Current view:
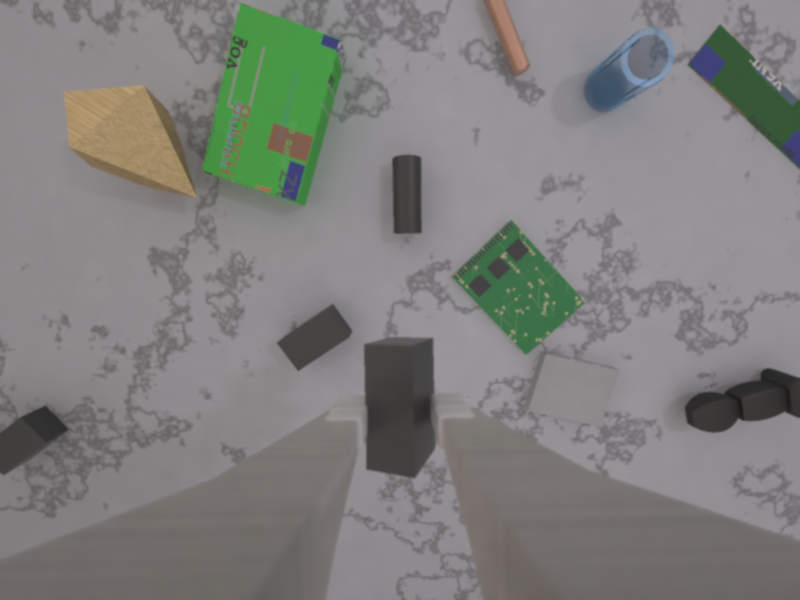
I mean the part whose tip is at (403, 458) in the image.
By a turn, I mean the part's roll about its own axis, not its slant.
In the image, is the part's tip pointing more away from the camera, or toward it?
away
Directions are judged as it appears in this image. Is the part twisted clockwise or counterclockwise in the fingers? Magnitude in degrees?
22 degrees clockwise
